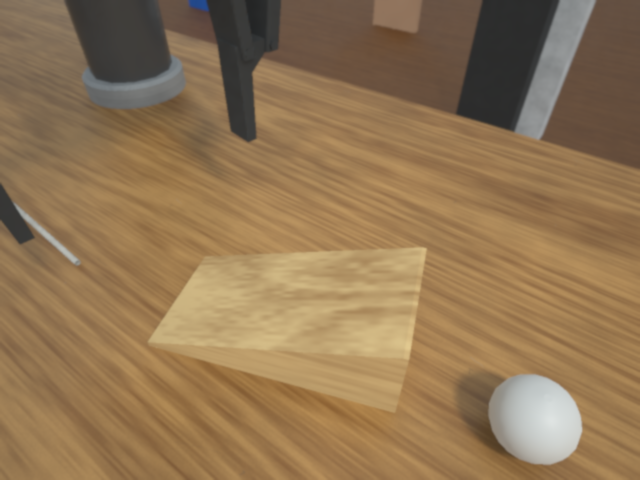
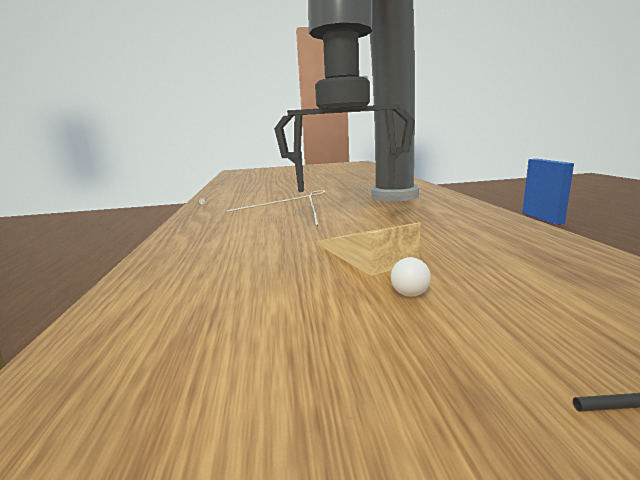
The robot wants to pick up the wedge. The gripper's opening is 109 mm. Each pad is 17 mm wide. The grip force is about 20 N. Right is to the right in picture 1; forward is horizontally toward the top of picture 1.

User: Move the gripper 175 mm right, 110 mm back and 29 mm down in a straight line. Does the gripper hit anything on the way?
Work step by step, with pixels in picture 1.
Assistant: Path of the gripper's tip: (147, 176) to (581, 428)
Height above the table: 59 mm to 30 mm
Nothing is in the way.
Answer: No.
